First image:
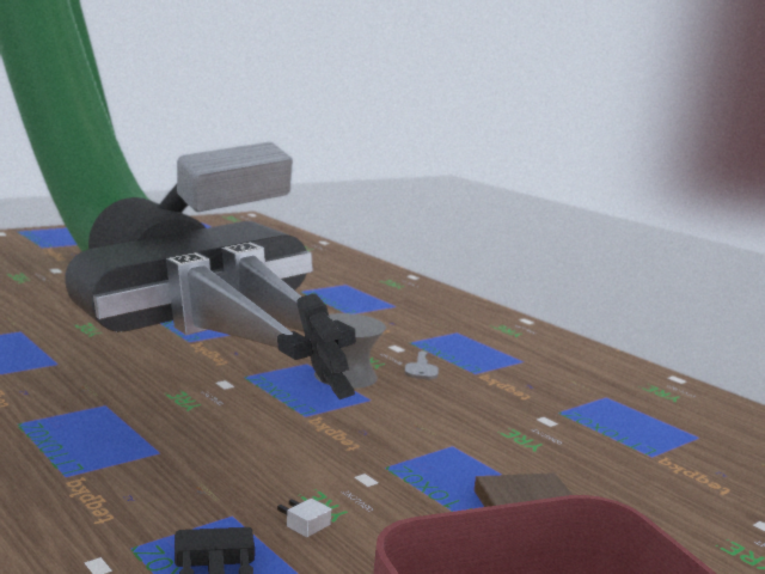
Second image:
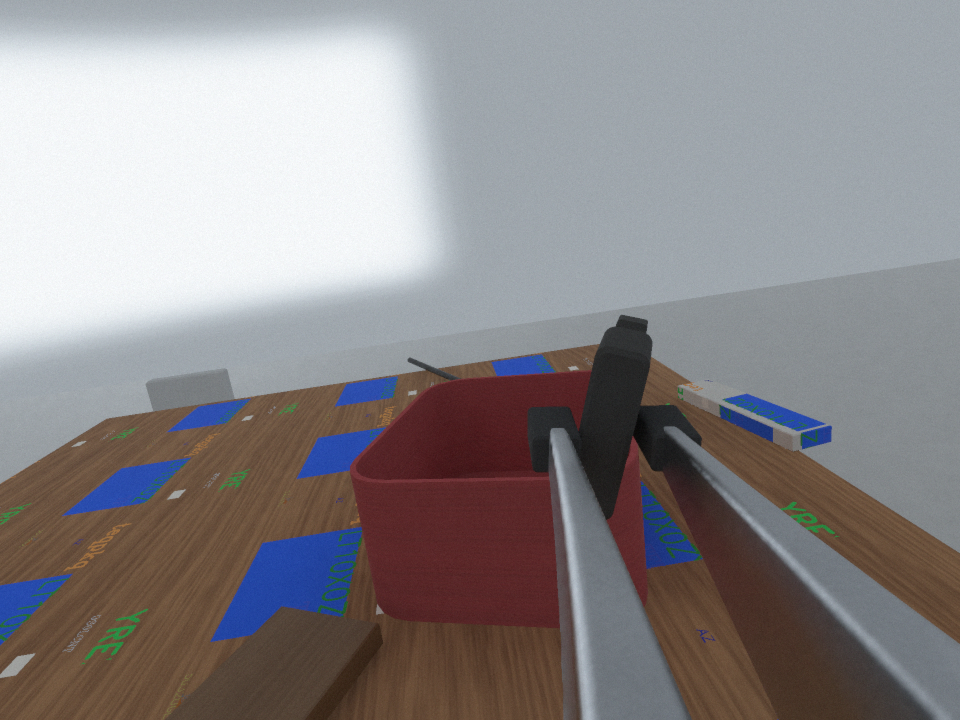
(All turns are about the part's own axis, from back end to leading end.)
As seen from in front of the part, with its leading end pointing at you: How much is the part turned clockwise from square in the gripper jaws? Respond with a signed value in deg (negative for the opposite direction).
-9

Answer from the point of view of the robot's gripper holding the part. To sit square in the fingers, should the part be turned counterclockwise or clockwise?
counterclockwise

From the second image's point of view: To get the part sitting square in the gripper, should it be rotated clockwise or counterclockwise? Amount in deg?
9° counterclockwise
